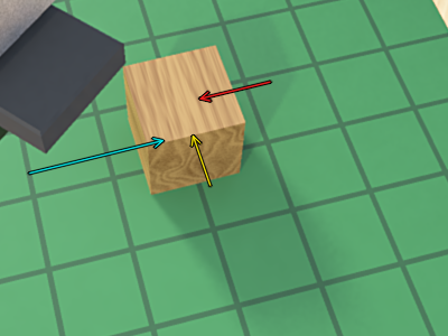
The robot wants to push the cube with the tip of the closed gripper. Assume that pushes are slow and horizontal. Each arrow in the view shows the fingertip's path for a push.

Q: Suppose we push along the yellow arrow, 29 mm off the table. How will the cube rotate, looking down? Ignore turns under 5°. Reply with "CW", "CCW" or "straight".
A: straight
